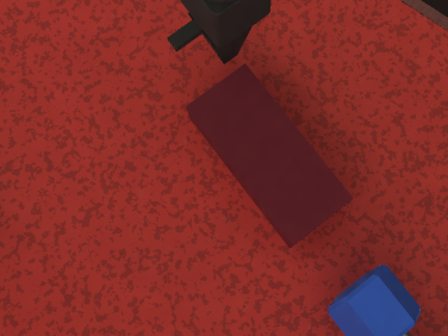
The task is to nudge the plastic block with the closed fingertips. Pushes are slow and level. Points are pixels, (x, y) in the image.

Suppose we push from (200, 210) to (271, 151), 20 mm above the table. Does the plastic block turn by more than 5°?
No
